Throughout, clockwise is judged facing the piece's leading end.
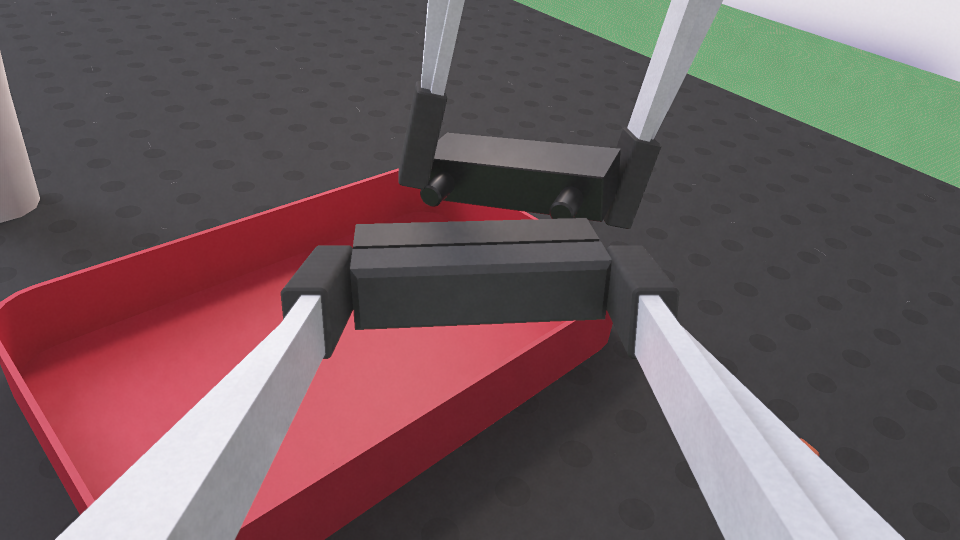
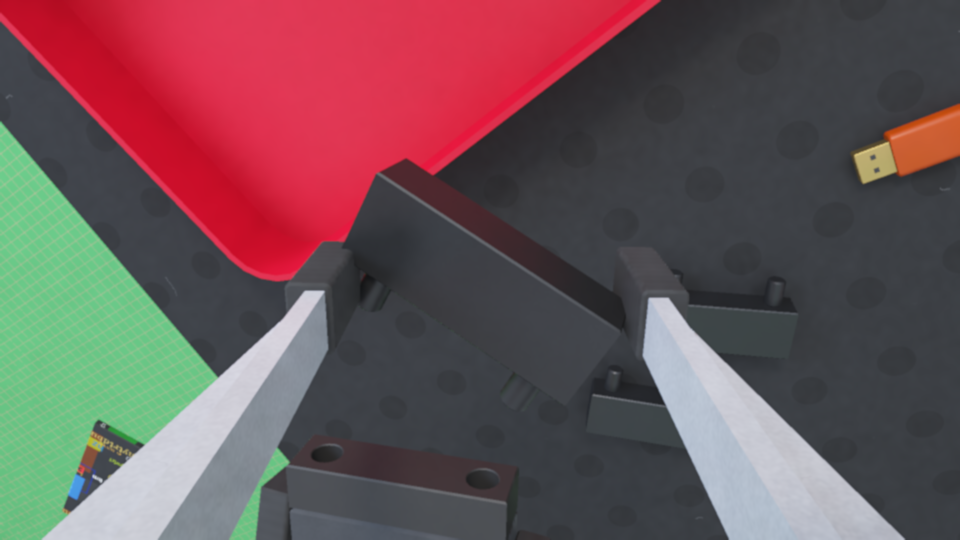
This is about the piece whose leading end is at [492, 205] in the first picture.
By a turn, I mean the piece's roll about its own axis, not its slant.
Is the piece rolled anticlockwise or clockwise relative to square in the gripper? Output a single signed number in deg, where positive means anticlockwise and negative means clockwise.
20
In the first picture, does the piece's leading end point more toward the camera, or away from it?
Toward
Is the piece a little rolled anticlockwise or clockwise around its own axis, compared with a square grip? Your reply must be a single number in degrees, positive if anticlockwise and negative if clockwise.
20
